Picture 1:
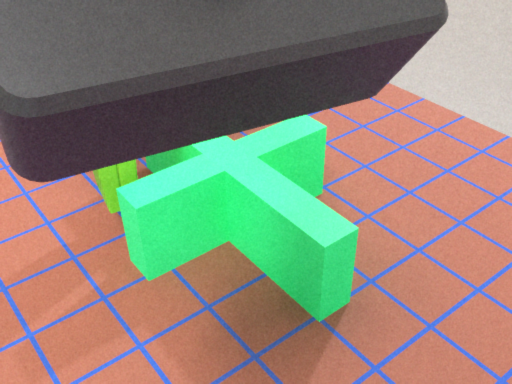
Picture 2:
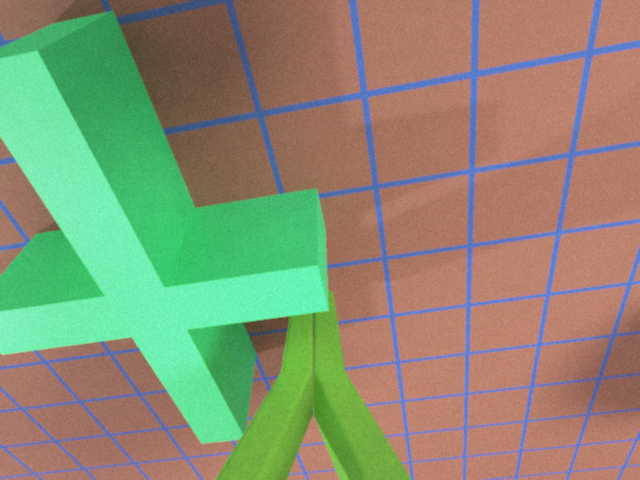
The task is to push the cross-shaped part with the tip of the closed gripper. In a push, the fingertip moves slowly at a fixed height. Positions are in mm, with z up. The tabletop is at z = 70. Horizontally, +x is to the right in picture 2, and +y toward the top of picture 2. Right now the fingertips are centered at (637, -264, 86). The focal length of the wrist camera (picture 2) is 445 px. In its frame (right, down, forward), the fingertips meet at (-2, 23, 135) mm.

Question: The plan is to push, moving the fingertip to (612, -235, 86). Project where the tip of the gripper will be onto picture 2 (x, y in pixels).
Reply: (216, 238)

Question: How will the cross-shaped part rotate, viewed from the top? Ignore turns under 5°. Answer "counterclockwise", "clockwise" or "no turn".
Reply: counterclockwise

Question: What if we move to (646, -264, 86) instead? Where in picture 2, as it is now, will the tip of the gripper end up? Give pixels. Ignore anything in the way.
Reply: (341, 315)
